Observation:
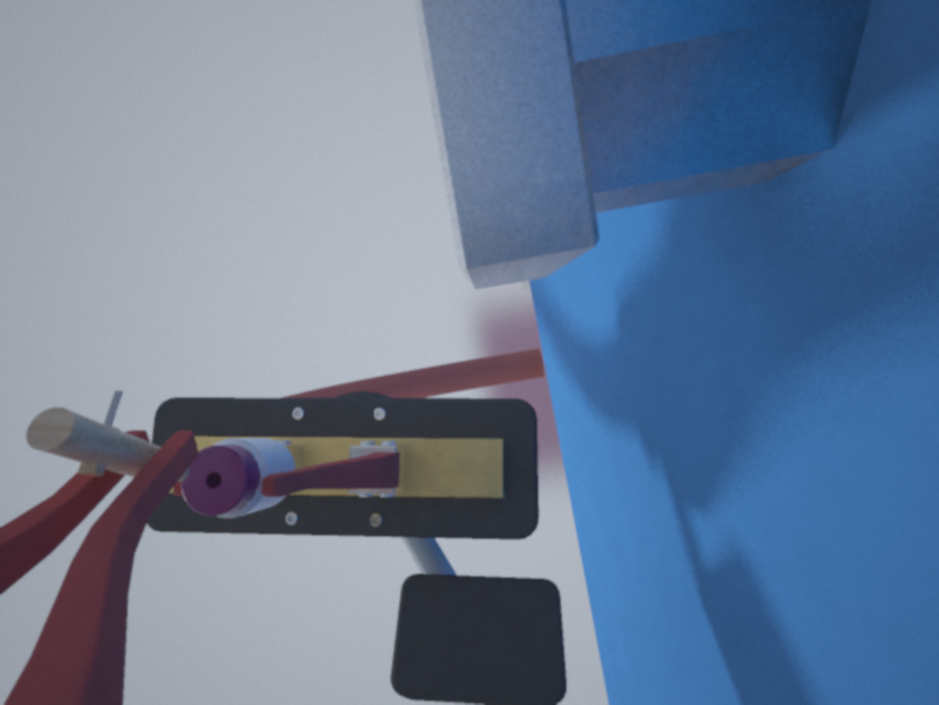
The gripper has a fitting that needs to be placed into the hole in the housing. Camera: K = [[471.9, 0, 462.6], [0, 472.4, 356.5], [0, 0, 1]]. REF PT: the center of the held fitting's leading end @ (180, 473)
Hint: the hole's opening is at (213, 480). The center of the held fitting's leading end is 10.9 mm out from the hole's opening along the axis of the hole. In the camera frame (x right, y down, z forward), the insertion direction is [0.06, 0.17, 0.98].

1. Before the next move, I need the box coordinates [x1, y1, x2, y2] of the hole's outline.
[205, 472, 221, 488]
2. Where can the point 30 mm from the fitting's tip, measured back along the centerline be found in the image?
(69, 435)
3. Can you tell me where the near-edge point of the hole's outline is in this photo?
(221, 479)
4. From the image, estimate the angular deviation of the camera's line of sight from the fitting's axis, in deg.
32°
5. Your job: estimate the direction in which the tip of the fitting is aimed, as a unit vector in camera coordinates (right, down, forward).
[0.00, 0.41, 0.91]
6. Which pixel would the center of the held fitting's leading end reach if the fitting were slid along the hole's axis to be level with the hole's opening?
(212, 469)
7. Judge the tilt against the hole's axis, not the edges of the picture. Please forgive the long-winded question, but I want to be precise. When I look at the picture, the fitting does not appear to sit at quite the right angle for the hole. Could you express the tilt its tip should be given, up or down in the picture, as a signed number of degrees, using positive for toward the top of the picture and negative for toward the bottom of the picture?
+14°
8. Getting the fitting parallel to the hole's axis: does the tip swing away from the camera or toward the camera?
Toward
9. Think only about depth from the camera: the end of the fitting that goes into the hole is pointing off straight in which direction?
Away from the camera
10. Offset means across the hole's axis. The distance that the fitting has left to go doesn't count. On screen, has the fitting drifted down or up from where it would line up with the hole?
Up
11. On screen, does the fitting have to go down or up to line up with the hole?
Down
